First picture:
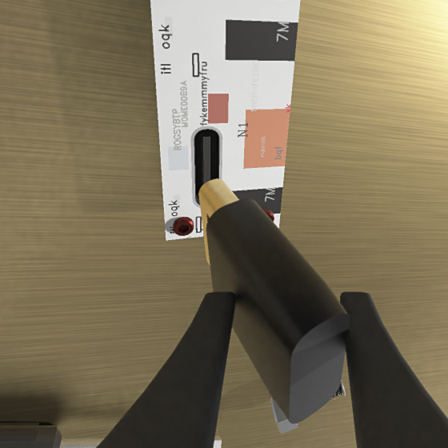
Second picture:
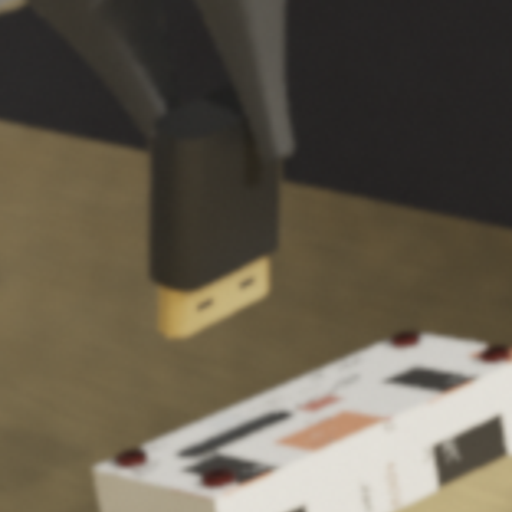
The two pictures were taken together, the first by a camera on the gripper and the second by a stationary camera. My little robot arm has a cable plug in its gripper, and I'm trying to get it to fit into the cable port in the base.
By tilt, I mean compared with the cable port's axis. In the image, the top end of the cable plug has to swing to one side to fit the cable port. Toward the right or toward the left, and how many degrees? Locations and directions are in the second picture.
Toward the left, 10°
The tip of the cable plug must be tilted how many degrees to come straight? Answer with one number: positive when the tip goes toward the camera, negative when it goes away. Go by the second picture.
+16°
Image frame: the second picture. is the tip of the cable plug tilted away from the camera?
yes
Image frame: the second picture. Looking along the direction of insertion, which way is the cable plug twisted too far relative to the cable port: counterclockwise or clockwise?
counterclockwise
